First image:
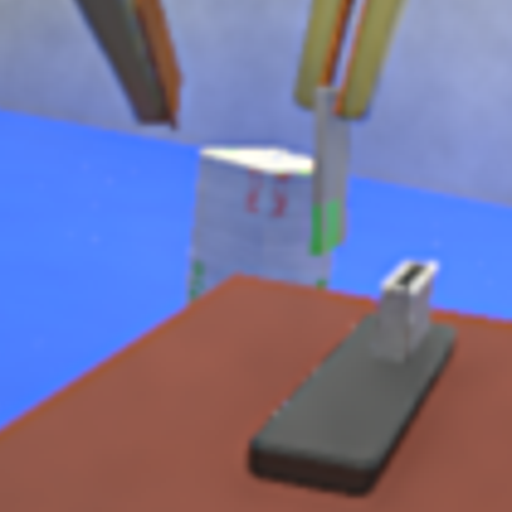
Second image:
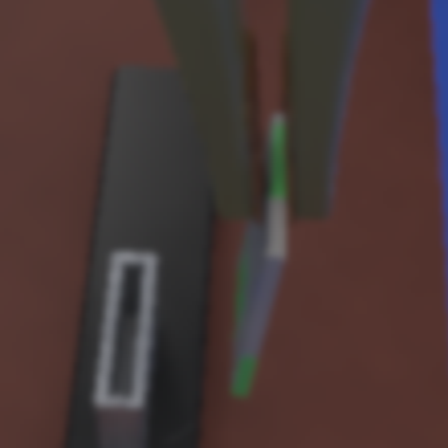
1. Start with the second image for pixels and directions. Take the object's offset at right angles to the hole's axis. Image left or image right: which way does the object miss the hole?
Image right
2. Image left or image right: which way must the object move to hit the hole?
Image left
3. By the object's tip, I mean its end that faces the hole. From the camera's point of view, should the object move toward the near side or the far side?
Toward the far side.
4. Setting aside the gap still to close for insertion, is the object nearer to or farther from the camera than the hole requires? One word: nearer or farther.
nearer
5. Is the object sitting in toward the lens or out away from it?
in
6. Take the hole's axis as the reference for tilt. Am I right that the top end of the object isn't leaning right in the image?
No
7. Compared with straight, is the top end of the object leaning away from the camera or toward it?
Toward
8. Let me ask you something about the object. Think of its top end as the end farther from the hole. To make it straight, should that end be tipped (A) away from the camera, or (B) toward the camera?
A
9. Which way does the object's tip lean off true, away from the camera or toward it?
Away
